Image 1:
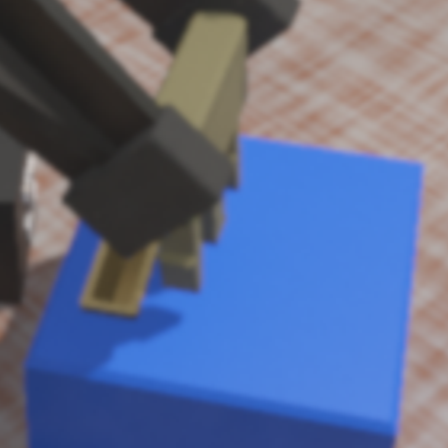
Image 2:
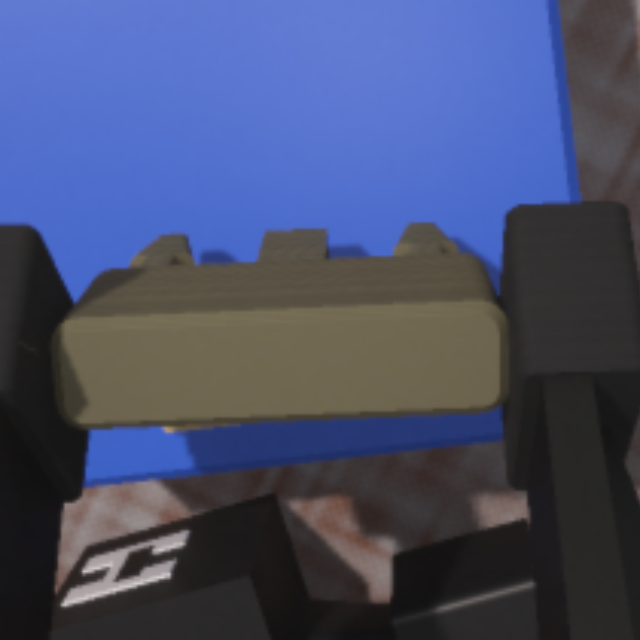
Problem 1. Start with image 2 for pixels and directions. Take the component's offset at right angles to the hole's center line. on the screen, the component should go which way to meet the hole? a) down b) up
a

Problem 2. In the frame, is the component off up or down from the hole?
up

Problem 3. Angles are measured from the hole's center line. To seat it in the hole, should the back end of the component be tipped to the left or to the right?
left

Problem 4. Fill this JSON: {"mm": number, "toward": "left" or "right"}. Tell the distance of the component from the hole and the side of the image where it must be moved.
{"mm": 2, "toward": "right"}

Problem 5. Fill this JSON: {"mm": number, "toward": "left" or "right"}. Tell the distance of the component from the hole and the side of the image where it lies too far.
{"mm": 2, "toward": "left"}

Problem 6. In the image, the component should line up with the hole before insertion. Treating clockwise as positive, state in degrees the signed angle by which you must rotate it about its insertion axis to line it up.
-5°

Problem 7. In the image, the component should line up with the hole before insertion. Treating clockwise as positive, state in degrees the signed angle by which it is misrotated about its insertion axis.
+5°

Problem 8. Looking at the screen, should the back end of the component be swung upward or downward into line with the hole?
upward

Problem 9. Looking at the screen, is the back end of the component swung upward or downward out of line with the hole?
downward

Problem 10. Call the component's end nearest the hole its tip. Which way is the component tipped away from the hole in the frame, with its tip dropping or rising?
rising
